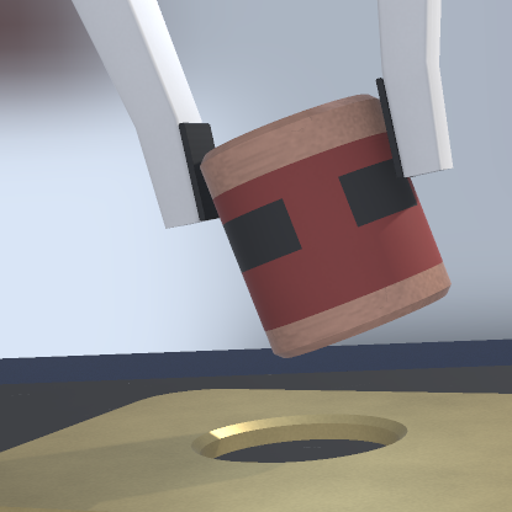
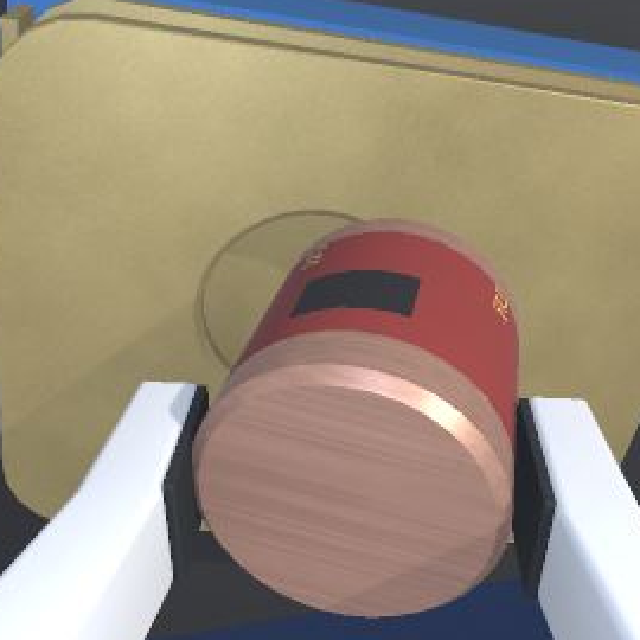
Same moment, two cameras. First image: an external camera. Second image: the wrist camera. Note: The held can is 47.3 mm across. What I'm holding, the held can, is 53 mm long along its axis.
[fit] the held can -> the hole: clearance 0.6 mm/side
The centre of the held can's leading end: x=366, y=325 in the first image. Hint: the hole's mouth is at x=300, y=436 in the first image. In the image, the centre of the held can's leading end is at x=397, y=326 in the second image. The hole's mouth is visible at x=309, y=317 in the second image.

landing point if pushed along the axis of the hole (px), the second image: x=376, y=269
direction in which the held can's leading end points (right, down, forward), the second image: [0.20, -0.51, 0.83]
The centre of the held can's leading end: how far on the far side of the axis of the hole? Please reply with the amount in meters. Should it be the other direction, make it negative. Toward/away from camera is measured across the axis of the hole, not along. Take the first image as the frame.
0.0072
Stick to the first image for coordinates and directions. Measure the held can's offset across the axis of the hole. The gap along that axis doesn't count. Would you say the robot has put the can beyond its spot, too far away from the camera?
Yes
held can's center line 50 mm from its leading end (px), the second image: x=347, y=496
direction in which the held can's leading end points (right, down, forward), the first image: [0.36, 0.93, 0.04]
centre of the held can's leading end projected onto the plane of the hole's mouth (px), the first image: x=371, y=425
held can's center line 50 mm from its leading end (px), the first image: x=292, y=138
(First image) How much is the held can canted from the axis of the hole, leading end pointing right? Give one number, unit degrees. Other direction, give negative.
18
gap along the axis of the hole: 0.0254 m
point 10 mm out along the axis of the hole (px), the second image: x=313, y=339
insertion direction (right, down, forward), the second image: [-0.13, -0.52, 0.84]
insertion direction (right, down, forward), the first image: [0.04, 1.00, 0.09]
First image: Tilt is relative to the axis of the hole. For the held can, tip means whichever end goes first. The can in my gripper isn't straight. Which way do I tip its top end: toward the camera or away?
Toward the camera.
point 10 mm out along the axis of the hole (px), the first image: x=298, y=396
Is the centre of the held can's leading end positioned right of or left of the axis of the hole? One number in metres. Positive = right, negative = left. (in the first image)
0.0175
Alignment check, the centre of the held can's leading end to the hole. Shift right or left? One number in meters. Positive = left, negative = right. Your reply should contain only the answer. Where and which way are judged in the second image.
0.0175
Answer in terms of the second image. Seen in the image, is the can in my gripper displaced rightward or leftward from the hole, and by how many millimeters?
Rightward, 17.5 mm
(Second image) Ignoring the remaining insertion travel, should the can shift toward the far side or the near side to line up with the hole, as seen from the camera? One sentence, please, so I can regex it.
It should shift toward the far side.
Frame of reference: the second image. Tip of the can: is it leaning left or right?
Right.
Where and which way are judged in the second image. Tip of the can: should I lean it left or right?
Left.
